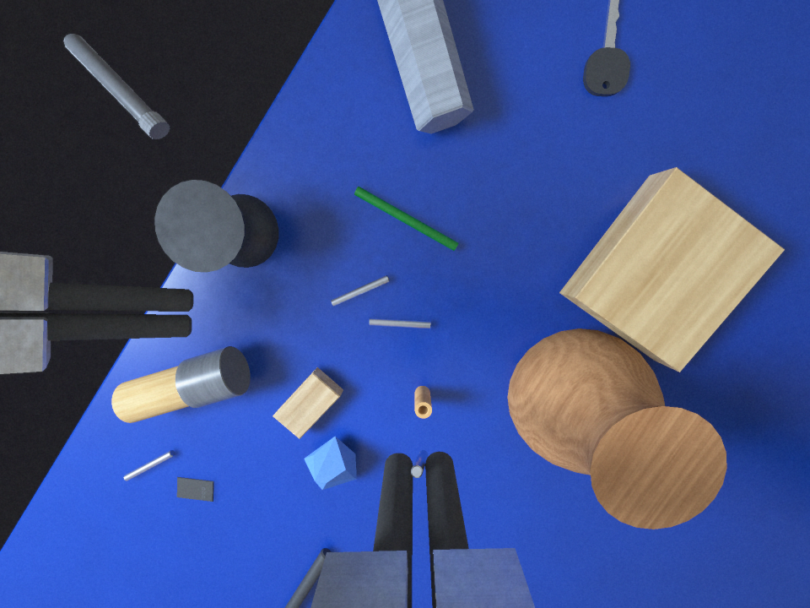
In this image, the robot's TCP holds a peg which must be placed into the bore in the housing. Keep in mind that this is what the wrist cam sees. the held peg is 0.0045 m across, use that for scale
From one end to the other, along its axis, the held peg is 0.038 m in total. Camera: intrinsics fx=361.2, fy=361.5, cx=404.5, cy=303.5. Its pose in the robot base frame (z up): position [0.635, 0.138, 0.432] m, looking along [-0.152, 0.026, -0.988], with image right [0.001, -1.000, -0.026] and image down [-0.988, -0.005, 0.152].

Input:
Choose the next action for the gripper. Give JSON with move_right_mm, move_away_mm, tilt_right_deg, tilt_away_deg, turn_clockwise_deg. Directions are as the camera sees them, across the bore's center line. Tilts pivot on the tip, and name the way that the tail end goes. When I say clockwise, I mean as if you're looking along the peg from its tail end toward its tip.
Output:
{"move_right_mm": 1.1, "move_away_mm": -6.1, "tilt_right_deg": 4, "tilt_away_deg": 23, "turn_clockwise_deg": 0}
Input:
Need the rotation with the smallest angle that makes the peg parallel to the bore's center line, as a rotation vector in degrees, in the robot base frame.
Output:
[5, -22, 0]
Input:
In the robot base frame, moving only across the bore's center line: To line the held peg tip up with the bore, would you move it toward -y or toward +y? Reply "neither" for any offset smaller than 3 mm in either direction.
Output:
neither
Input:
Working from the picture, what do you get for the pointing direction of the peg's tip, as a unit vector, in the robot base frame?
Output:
[-0.38, -0.09, -0.92]
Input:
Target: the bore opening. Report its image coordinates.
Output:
(423, 410)
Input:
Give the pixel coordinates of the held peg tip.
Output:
(423, 454)
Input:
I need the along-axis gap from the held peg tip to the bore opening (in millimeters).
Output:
35 mm
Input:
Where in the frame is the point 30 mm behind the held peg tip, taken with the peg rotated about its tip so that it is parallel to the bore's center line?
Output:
(425, 498)
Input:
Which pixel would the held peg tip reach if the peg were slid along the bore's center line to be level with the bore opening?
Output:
(422, 420)
